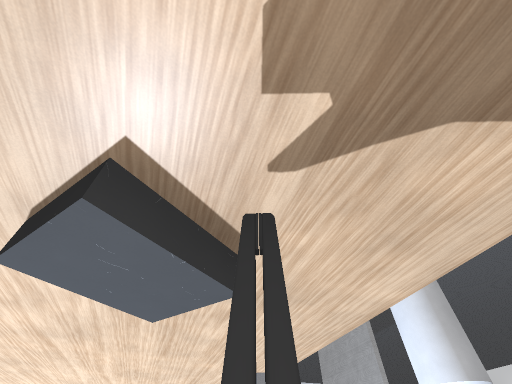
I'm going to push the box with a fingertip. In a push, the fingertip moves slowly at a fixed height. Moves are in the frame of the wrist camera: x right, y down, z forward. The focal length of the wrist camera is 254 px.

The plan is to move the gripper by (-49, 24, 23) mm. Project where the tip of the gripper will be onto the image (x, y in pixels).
(158, 261)

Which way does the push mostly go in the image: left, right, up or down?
left

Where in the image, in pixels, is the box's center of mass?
(136, 259)

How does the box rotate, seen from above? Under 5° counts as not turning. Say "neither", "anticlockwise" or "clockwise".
neither
